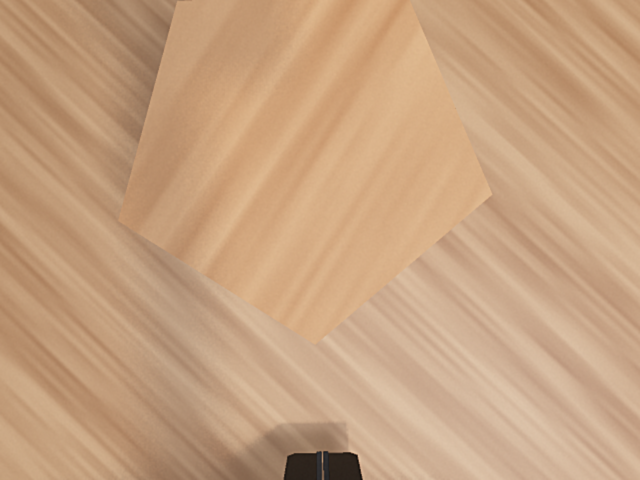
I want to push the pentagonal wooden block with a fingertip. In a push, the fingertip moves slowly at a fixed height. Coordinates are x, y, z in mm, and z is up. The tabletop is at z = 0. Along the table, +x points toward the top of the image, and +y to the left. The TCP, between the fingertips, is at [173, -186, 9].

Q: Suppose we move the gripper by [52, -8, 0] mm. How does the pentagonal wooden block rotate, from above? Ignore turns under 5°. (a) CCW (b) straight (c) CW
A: a

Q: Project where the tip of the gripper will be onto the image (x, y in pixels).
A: [357, 236]

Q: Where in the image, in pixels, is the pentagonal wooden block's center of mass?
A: [303, 161]

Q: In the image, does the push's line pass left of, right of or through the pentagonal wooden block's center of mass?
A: Right of it
